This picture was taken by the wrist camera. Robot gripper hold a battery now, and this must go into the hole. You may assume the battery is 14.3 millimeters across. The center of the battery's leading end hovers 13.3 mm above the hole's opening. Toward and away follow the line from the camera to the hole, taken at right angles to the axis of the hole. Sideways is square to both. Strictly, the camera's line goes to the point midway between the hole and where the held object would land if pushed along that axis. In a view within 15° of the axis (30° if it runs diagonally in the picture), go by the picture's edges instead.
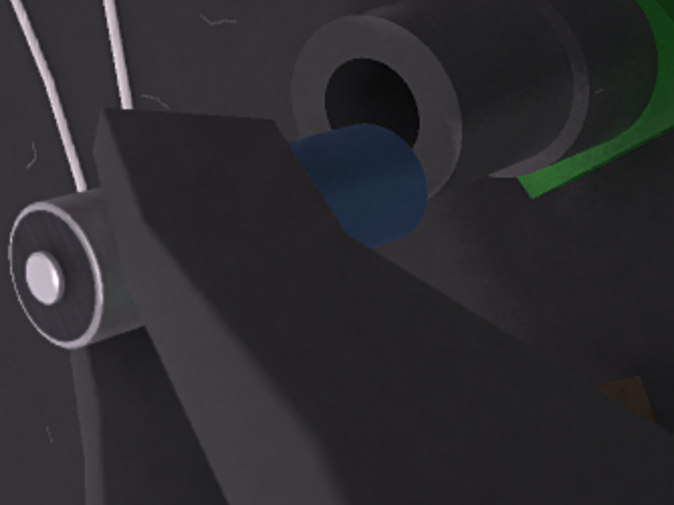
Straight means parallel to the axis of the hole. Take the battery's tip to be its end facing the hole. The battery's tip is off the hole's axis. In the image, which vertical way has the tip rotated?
Down
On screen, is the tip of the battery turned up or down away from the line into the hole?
down
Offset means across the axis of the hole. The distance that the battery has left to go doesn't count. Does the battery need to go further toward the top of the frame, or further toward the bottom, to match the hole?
Further toward the top
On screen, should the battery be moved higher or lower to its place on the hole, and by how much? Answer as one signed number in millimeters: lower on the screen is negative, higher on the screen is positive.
+8.3 mm
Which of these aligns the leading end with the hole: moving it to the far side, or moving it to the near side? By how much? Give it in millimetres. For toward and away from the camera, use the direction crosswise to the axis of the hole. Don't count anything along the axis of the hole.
far side, 7.7 mm
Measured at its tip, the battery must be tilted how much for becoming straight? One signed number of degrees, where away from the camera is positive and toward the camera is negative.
-3°
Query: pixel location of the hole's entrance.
(370, 111)
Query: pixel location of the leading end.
(374, 181)
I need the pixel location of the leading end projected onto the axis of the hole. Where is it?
(302, 134)
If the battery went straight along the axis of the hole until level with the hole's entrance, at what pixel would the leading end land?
(443, 155)
